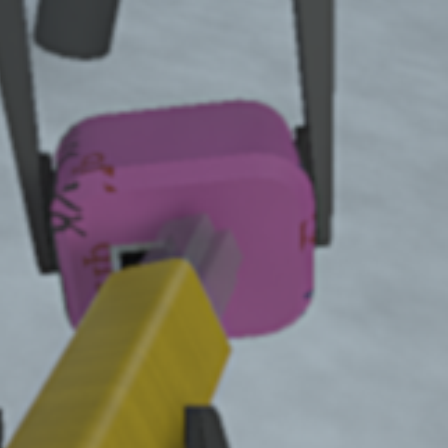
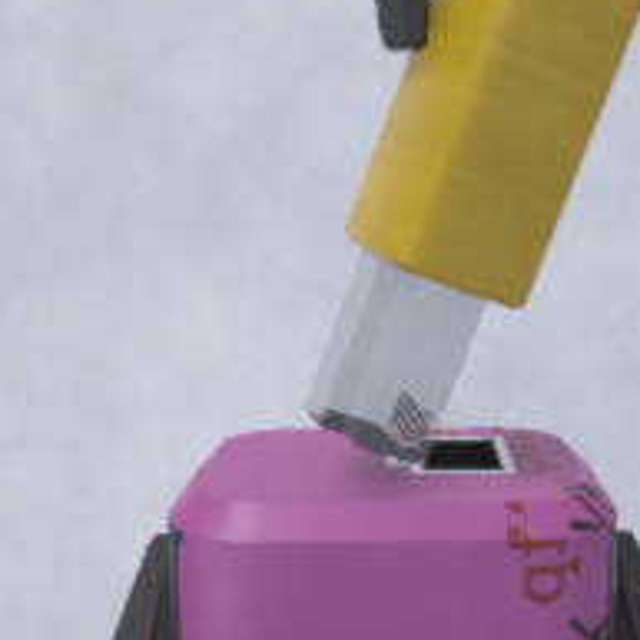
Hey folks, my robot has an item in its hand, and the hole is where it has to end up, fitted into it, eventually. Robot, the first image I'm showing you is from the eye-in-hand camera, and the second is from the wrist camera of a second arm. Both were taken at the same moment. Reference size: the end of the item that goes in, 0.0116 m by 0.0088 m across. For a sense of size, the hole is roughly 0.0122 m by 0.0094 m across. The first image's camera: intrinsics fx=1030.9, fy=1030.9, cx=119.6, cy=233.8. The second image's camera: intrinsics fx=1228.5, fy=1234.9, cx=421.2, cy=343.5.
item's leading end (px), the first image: (202,249)
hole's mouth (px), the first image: (146,283)
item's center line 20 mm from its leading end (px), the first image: (159,336)
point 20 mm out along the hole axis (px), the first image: (153,369)
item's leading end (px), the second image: (367,434)
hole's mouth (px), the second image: (459,454)
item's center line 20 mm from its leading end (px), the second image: (450,217)
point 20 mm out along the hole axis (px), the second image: (460,239)
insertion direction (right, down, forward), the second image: [0.00, 0.99, 0.15]
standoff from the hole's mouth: 3.6 mm
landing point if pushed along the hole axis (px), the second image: (367,474)
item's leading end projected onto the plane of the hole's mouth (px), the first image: (200,236)

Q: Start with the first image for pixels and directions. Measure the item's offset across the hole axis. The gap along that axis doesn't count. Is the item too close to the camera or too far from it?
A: Too close

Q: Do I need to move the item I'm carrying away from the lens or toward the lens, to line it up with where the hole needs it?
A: I need to move it away from the lens.

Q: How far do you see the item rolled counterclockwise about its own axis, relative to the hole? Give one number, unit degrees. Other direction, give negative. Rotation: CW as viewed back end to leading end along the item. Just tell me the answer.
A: +20

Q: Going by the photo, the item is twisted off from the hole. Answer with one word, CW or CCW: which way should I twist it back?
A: CW

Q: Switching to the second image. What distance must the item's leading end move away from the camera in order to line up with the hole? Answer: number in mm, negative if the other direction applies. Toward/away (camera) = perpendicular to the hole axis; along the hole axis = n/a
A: +7.4

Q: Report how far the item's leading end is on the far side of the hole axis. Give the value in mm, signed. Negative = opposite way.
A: -7.4
